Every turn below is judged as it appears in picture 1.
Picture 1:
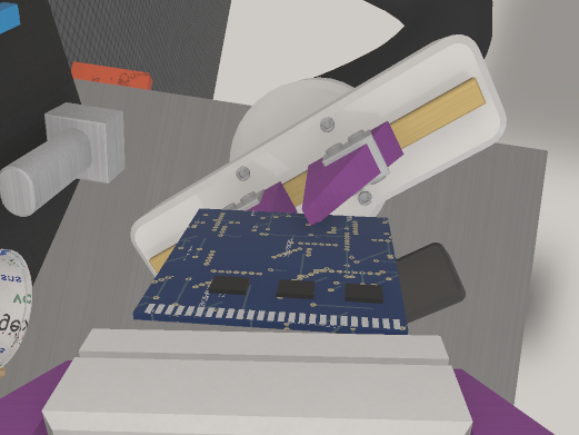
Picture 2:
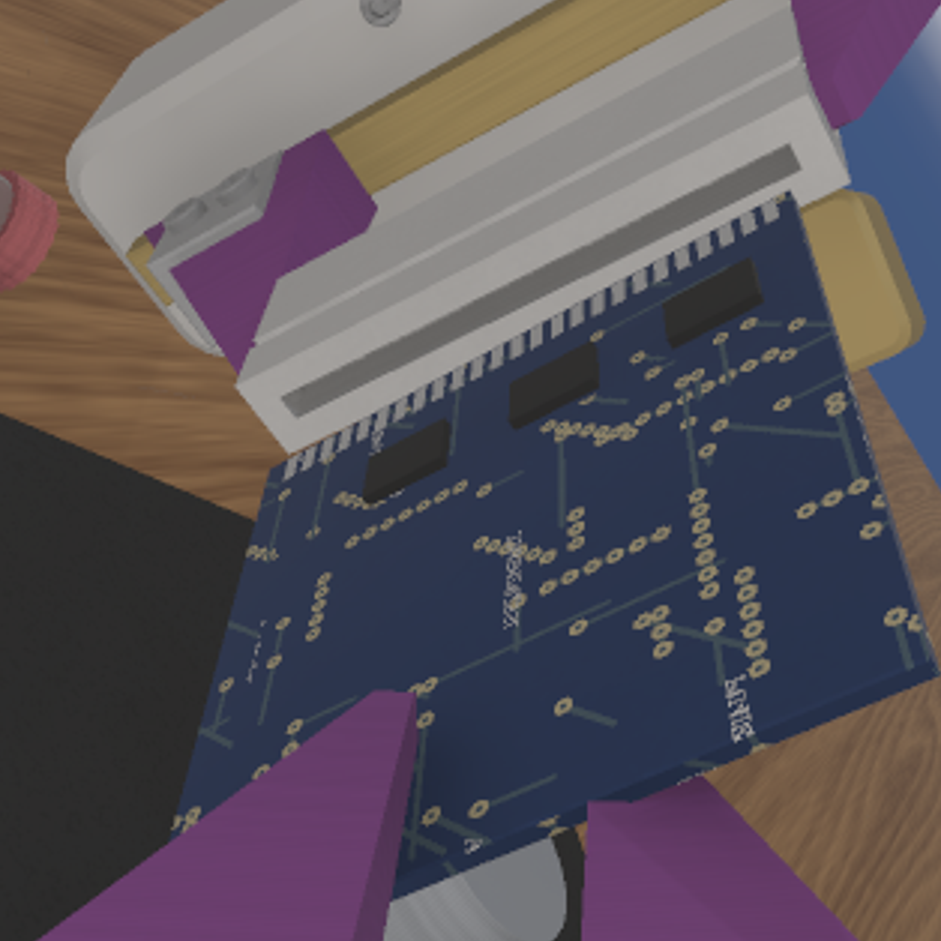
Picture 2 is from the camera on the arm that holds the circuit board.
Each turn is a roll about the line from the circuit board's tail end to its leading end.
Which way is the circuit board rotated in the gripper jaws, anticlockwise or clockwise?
clockwise
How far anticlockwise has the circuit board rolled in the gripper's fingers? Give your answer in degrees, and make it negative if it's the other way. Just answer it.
-31
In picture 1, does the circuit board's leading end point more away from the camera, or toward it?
toward
